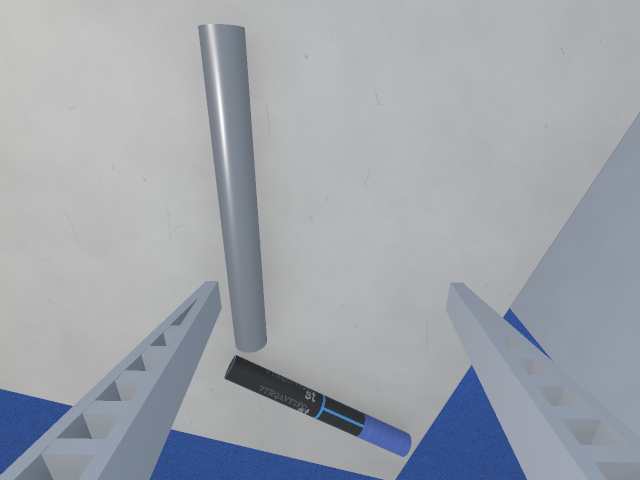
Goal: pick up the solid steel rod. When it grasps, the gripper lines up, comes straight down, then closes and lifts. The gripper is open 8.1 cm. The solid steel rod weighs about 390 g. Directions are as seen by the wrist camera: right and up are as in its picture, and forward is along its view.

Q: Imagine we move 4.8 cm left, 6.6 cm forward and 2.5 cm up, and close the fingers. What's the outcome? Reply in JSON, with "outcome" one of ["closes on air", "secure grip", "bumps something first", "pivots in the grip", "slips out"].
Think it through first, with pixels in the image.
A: Open fingertips: (165, 229) and (314, 229)
Their height above the table: 0.8 cm
Way in: clear.
The fingers overlap it by 1.2 cm from their tips.
Width at the pads: 1.8 cm
Once gripped, the pads press on it head-on.
Weight: about 390 g
Center of mass: (239, 213), 1.0 cm horizontally from the middle of where it's gripped
The pads can hold that.
Answer: {"outcome": "secure grip"}

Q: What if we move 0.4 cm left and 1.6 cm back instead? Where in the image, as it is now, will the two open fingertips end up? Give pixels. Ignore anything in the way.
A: (192, 302) and (452, 304)

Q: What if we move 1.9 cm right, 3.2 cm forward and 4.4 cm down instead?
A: (282, 381) and (465, 383)

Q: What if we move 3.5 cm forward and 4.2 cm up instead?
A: (241, 191) and (419, 192)
